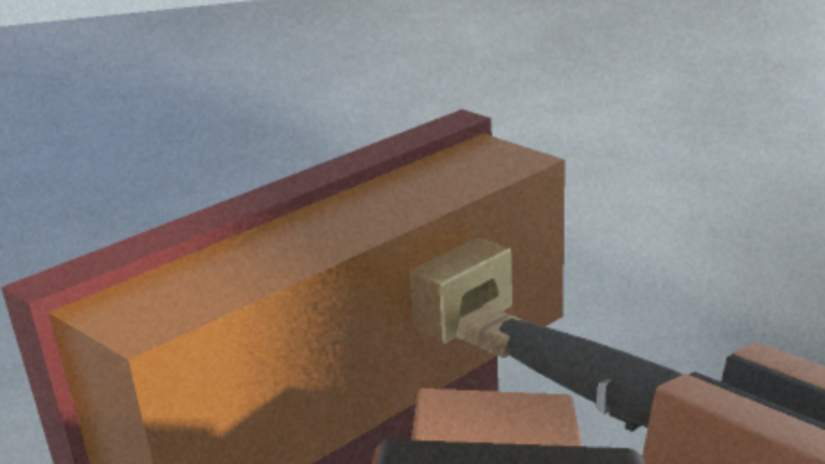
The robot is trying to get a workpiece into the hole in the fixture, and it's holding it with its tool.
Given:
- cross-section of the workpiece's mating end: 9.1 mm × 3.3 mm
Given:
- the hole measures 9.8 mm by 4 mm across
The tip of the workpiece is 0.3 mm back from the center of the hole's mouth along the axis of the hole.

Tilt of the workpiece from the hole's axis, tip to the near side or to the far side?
near side
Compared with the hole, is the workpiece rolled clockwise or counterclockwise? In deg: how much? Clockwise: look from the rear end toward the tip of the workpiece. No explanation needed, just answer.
4° clockwise
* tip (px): (473, 319)
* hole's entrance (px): (478, 296)
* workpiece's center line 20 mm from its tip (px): (569, 360)
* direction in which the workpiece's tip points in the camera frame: [-0.78, -0.37, 0.50]
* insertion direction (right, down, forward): [-0.75, -0.38, 0.54]
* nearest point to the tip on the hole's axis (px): (480, 296)
